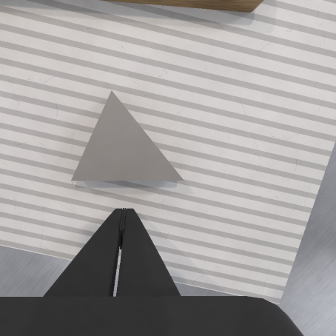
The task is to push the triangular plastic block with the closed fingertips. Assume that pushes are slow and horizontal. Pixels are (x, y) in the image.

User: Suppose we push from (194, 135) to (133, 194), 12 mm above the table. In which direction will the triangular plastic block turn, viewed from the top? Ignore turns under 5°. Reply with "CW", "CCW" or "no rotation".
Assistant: CW
